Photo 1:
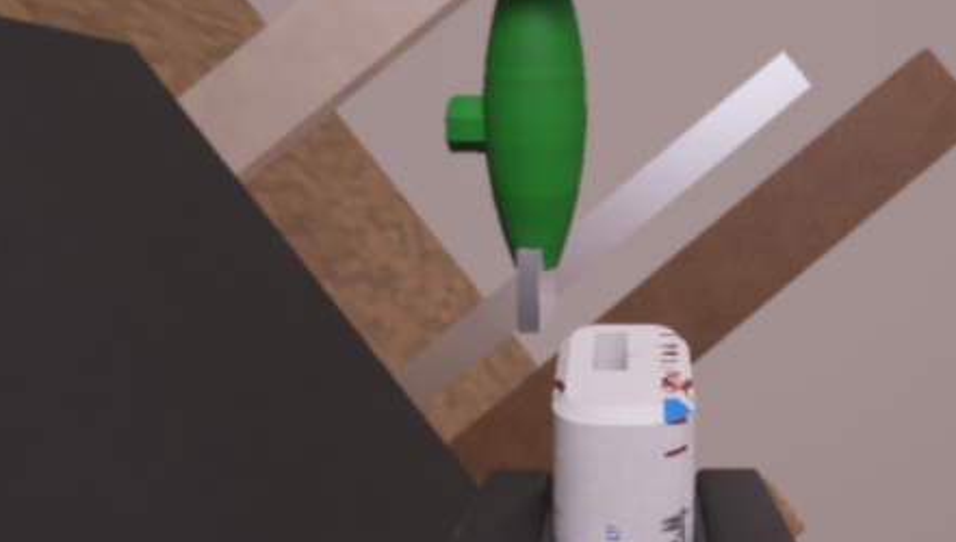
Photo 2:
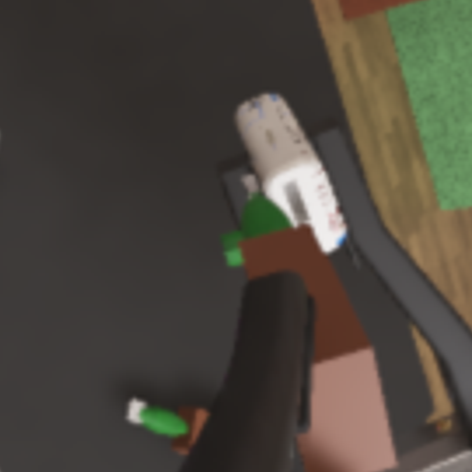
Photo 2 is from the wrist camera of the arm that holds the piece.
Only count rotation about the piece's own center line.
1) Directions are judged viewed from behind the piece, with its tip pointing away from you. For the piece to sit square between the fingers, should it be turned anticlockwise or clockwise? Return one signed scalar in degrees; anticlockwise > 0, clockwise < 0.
7
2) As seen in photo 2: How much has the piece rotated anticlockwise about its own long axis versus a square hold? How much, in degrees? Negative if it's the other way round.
-7
